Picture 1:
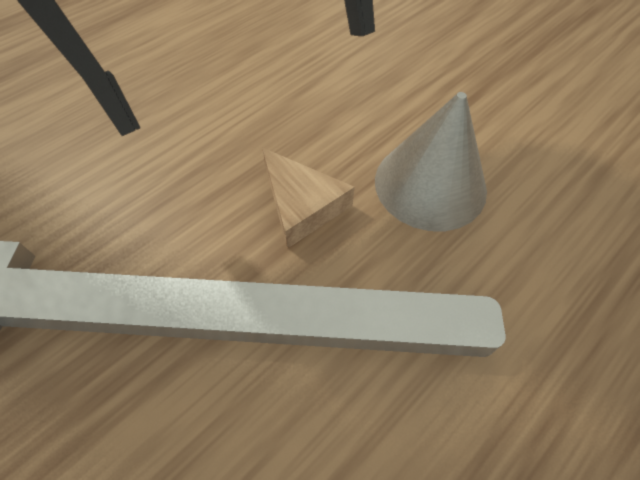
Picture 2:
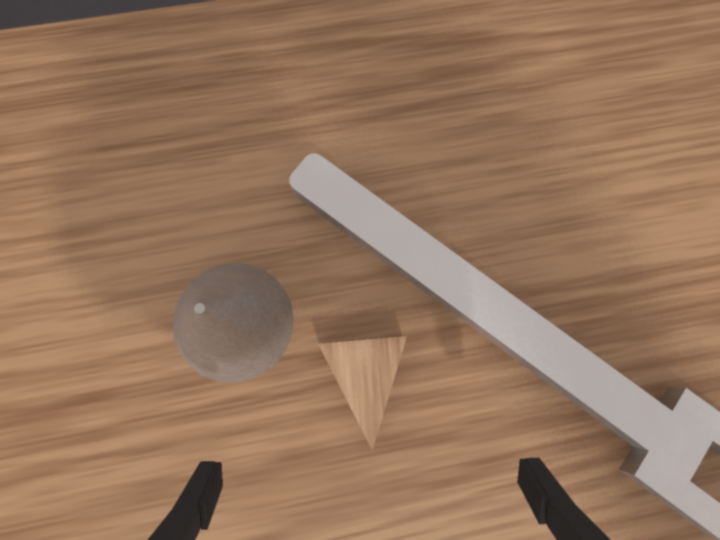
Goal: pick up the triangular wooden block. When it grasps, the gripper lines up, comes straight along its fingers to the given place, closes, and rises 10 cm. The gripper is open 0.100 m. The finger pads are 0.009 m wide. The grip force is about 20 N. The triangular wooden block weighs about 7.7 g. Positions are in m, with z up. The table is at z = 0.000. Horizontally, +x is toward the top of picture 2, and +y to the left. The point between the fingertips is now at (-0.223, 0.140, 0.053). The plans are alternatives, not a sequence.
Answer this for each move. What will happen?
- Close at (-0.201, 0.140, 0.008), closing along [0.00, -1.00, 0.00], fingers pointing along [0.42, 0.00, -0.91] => It's held firmly, and lifts cleanly.
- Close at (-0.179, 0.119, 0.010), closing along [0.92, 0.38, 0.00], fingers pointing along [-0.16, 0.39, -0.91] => A finger hits the wrench on the way in.
